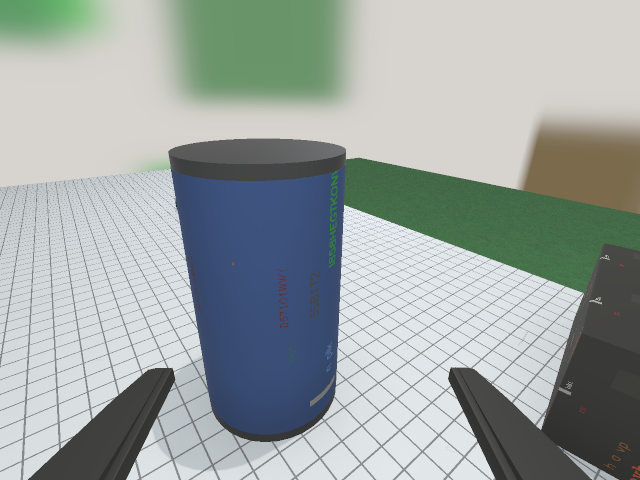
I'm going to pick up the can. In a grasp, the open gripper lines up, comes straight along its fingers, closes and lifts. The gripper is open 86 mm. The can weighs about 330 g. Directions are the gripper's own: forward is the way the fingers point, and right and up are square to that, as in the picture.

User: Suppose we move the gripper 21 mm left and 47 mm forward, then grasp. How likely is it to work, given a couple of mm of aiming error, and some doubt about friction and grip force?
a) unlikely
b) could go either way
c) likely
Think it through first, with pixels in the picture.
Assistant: Open fingertips: (168, 292) and (362, 292)
Their height above the table: 61 mm
Way in: clear.
The fingers overlap it by 27 mm from their tips.
Width at the pads: 64 mm
Once gripped, the pads press on it about 15° from head-on.
Weight: about 330 g
Center of mass: (268, 284)
The pads can hold that.
Answer: c

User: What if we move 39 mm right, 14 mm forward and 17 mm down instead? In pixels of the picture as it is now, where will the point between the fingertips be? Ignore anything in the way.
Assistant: (415, 376)

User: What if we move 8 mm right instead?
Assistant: (337, 372)

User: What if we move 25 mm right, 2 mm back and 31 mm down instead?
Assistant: (383, 445)

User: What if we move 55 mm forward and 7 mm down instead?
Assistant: (313, 293)
